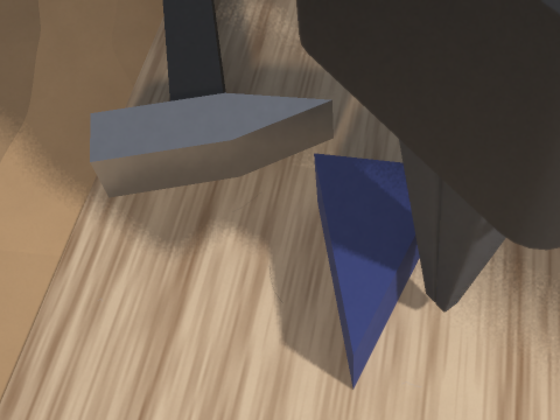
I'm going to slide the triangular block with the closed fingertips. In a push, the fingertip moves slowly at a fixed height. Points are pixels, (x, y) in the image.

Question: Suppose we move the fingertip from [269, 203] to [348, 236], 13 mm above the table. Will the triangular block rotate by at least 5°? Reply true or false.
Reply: true
